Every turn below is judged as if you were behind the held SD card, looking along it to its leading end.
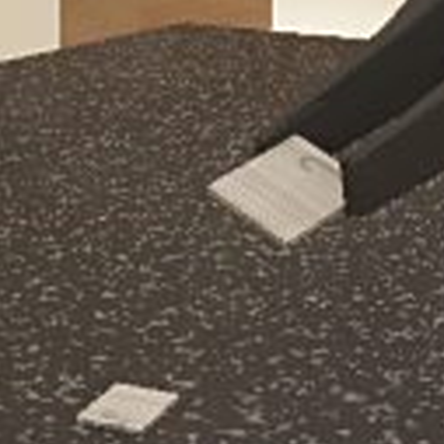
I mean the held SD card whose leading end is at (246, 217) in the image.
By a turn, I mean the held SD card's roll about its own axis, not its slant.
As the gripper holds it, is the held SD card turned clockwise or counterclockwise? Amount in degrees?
counterclockwise, 21°
